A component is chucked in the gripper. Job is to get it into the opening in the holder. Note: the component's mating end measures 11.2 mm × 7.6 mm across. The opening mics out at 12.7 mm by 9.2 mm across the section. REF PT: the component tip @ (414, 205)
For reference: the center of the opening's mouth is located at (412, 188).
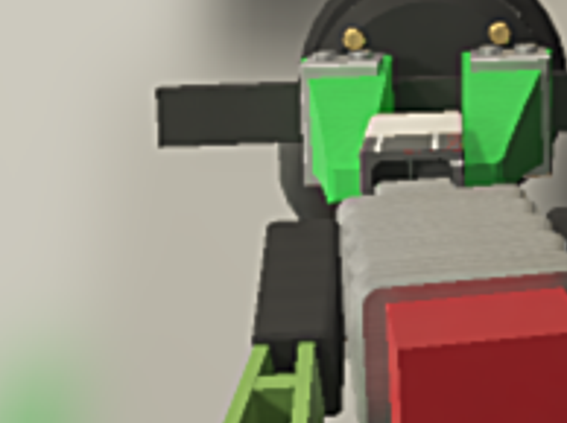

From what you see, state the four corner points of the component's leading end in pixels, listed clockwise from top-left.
(376, 183), (450, 178), (452, 227), (378, 233)
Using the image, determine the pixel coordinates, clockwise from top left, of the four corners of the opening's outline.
(370, 161), (452, 157), (454, 214), (373, 218)
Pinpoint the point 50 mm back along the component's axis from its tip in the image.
(462, 320)
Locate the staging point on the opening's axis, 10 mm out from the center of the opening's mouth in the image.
(410, 203)
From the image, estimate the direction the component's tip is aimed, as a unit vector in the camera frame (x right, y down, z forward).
[-0.18, -0.09, 0.98]
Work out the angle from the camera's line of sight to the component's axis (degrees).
15°
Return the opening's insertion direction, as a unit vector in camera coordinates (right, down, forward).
[-0.05, -0.09, 0.99]
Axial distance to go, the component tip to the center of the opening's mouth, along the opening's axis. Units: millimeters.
Unclear from nearly end-on: roughly 3 to 23 mm. A side view would help.
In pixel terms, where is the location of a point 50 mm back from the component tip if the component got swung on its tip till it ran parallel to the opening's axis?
(401, 322)
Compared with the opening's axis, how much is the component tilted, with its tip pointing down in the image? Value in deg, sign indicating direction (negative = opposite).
0
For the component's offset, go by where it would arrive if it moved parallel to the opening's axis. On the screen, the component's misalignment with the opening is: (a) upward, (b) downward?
(a) upward
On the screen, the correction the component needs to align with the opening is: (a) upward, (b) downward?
(b) downward
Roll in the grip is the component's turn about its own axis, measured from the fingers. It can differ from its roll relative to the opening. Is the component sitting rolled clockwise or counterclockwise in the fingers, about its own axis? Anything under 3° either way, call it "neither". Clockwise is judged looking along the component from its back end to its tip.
neither
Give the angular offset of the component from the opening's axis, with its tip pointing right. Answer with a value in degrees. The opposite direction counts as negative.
-7
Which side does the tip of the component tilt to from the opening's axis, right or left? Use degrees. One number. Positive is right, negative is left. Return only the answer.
-7
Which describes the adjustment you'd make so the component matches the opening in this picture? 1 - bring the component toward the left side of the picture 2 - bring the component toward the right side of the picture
1
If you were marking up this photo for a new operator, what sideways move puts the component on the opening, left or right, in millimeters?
Left, 1 mm
